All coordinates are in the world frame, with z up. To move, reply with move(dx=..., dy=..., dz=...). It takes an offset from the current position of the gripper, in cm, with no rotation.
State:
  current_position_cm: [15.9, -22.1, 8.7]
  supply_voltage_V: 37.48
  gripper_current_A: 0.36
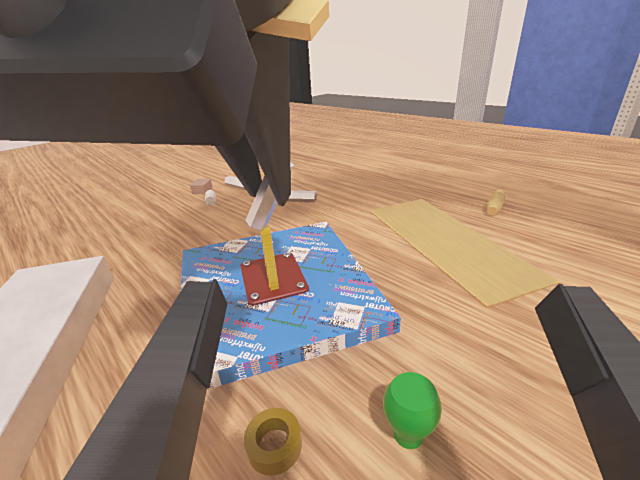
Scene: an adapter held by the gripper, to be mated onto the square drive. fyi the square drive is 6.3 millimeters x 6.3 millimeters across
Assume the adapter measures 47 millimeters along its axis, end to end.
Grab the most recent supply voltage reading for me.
37.48 V
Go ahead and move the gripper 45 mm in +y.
move(dx=0.0, dy=4.5, dz=0.0)
